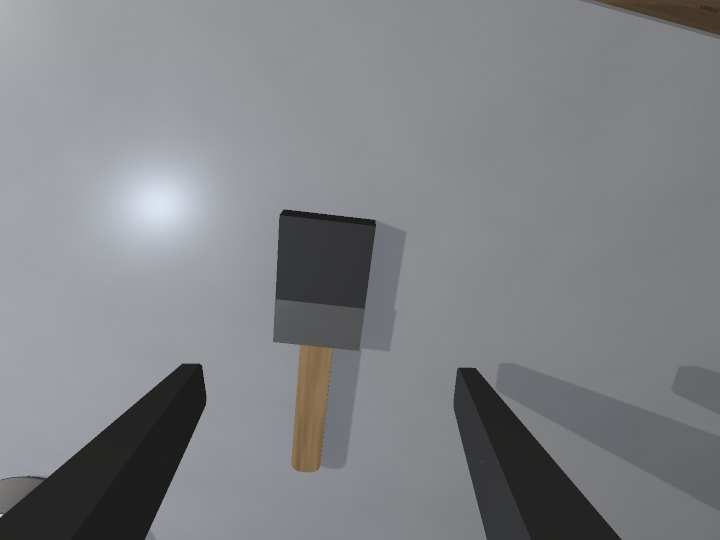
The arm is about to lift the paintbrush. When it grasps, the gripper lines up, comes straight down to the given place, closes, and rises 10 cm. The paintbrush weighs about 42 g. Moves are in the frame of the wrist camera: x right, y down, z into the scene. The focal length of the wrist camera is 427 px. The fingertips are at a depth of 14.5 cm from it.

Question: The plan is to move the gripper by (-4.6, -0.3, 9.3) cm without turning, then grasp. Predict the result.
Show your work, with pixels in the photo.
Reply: Open fingertips: (181, 332) and (334, 334)
Their height above the table: 0.7 cm
Way in: a finger hits the paintbrush at (341, 329).
Answer: A finger hits the paintbrush on the way in.

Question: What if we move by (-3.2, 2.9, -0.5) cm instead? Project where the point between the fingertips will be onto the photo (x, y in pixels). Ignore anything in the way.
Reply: (230, 474)

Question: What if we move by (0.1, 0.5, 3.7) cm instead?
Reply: (337, 372)
